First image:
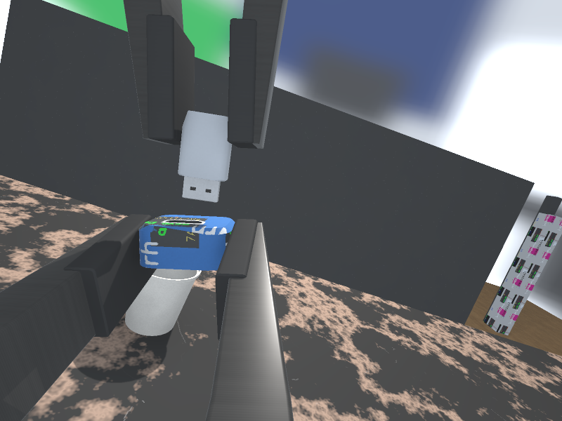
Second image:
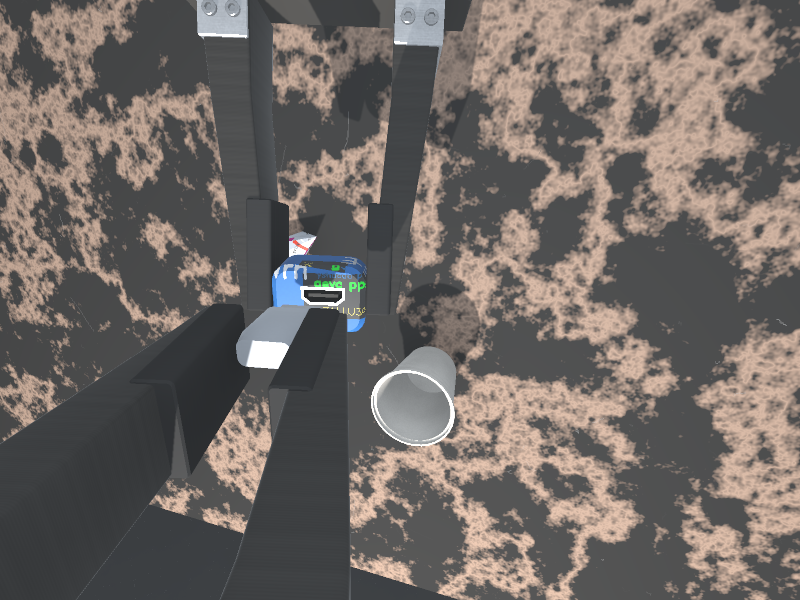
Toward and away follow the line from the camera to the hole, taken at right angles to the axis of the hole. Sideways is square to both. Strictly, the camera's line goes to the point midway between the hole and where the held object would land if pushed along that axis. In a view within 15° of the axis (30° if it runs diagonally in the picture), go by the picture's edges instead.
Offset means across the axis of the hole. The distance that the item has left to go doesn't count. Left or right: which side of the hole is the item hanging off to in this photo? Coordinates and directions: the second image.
left

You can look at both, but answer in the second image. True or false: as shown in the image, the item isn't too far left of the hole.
False

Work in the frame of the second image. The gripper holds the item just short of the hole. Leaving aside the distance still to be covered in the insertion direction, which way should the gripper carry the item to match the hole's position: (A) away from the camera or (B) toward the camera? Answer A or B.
B

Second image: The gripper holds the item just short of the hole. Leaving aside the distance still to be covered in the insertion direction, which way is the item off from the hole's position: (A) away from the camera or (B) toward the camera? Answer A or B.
A

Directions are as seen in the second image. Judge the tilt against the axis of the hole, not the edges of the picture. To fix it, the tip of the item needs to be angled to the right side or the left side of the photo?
It needs to be angled to the left side.

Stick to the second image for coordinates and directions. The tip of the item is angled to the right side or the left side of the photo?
It is angled to the right side.
